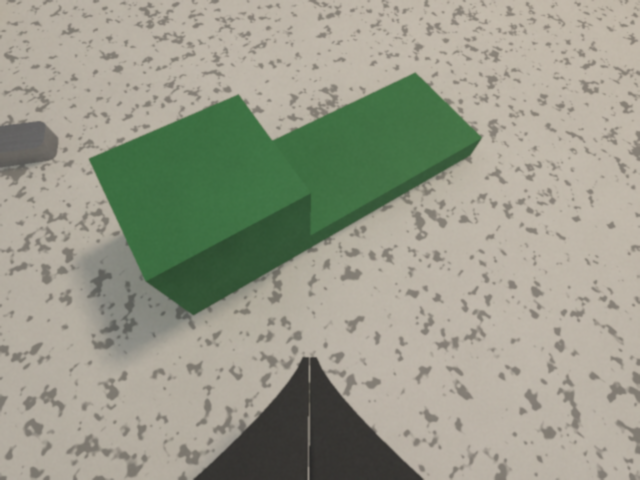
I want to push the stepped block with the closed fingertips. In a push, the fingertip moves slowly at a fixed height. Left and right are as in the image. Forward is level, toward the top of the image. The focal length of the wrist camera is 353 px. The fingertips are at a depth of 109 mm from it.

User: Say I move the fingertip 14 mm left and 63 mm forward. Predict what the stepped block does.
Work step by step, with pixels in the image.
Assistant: The push goes from [309, 363] to [273, 188].
In the image, it goes mostly up.
The center of mass is at [273, 187]. Projected to the push's height, it's at [267, 151].
The push's line passes through the center of mass.
Pushing up, through the center of mass, slides it with almost no turn.
Answer: It slides along with almost no turn.

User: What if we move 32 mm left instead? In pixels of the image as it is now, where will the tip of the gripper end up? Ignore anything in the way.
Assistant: [203, 363]
